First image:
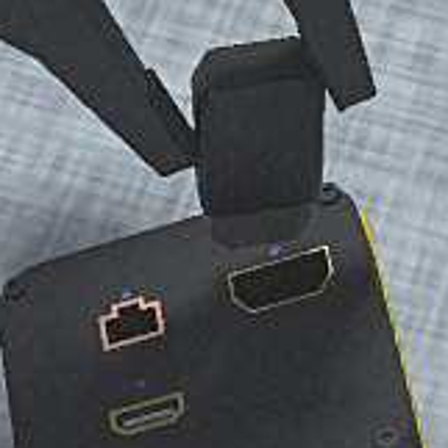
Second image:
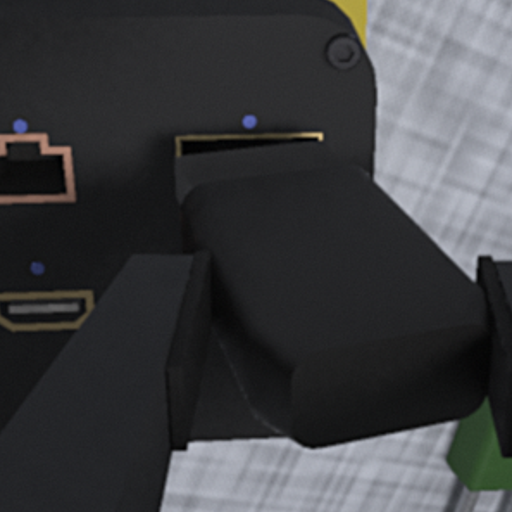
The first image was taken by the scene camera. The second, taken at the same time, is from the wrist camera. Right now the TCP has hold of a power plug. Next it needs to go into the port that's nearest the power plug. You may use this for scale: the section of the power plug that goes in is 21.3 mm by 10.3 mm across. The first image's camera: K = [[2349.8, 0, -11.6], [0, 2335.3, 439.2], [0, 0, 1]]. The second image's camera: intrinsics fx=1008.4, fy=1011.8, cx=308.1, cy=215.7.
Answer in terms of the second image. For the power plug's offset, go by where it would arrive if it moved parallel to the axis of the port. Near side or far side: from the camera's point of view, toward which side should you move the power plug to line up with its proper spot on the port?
Far side
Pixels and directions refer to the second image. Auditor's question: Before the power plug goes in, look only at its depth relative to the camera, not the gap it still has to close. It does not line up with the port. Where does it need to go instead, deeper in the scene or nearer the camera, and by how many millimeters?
Deeper in the scene, 4.6 mm
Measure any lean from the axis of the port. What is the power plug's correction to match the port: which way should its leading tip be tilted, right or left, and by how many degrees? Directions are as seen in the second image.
Right, 14 degrees
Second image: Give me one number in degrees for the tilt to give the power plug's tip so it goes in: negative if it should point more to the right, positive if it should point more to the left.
-14°
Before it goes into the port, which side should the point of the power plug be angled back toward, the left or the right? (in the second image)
It should be angled back toward the right.
